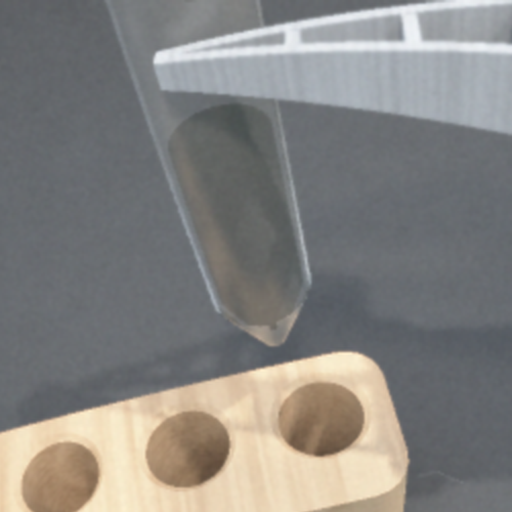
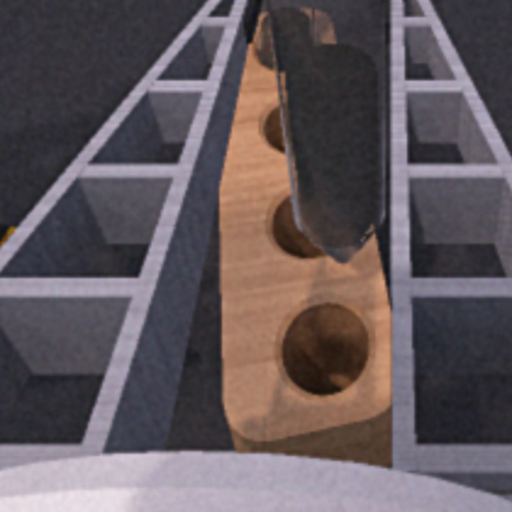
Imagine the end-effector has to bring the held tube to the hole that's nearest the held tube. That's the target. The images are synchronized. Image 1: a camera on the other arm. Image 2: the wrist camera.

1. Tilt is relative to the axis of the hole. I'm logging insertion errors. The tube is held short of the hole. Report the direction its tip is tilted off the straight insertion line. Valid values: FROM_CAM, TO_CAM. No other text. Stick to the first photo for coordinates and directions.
FROM_CAM

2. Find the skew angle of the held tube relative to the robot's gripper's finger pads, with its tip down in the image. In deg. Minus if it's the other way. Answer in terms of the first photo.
0

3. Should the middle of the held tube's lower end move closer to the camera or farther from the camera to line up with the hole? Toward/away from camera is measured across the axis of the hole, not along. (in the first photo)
closer

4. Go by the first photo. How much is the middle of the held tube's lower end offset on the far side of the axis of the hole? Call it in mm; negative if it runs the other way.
6

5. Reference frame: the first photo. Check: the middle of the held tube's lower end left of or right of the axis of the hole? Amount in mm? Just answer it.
10 mm left

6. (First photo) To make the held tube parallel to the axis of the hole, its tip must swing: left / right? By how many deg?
4° left
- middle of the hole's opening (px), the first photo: (320, 414)
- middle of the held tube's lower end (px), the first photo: (275, 336)
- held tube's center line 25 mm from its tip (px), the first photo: (258, 276)
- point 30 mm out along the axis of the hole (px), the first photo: (314, 354)
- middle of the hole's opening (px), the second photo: (325, 344)
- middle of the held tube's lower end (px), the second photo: (343, 253)
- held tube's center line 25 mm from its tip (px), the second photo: (339, 197)
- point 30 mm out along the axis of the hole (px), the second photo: (323, 294)
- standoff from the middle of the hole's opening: 32 mm
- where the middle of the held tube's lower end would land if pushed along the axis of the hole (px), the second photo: (344, 308)
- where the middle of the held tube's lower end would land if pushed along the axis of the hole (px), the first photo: (286, 402)

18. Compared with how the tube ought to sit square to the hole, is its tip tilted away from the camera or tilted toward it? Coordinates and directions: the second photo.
Toward it

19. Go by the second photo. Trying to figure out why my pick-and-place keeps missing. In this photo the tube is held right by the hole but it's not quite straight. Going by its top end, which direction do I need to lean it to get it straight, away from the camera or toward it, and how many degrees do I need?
Toward the camera, 4°
